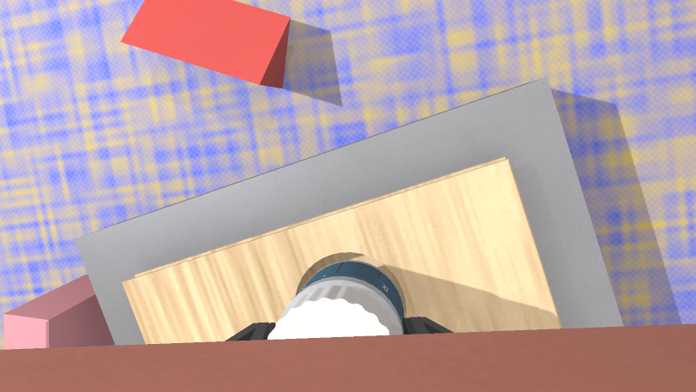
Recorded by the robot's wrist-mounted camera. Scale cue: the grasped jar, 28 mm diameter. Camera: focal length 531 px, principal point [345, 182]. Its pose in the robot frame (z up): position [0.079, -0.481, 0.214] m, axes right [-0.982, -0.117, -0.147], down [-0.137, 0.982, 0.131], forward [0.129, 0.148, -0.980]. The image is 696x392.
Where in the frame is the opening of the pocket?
[349, 307]

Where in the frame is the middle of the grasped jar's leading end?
[352, 310]

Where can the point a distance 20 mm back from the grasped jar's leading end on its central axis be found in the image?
[344, 331]

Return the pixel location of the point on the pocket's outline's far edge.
[331, 355]

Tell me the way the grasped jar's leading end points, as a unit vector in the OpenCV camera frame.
[0.11, -0.01, 0.99]

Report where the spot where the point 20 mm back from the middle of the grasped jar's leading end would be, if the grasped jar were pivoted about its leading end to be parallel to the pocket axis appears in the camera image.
[340, 341]

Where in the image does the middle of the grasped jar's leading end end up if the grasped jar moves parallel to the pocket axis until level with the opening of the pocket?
[354, 304]

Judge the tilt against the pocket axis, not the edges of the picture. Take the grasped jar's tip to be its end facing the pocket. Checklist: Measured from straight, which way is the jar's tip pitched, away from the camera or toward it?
The tip is pitched 8° away from the camera.

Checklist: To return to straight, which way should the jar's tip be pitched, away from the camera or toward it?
The tip should be pitched 8° toward the camera.

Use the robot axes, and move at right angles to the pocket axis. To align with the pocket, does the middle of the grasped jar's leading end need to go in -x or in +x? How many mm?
+x, 1.2 mm

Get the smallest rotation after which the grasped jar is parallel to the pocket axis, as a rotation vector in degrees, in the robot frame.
[-7, 1, 0]

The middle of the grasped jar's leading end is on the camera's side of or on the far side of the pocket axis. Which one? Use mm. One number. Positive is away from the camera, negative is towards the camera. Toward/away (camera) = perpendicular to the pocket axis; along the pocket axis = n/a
-1.3

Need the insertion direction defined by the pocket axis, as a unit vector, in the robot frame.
[0.00, 0.00, -1.00]

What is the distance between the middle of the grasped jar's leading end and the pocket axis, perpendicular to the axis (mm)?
1.6 mm
